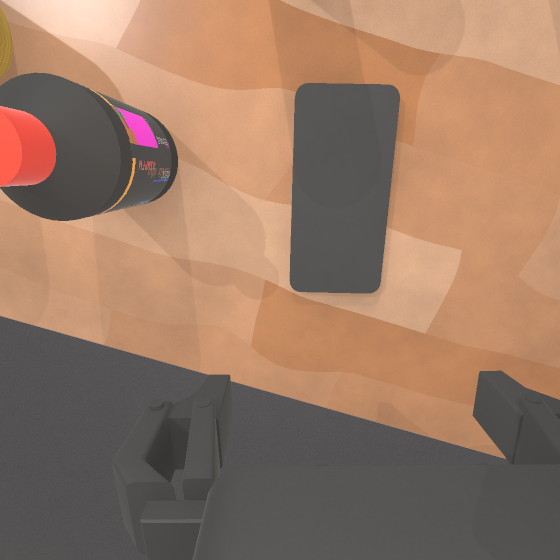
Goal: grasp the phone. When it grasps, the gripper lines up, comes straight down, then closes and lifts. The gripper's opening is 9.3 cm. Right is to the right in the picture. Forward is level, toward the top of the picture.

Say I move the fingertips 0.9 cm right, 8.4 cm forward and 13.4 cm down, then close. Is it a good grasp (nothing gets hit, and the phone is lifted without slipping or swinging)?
Yes

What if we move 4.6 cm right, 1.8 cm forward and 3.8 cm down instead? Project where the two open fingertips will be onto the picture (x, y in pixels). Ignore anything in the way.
[339, 316] and [540, 313]

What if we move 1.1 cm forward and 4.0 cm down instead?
[242, 327] and [436, 324]

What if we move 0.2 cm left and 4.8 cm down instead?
[241, 340] and [424, 337]
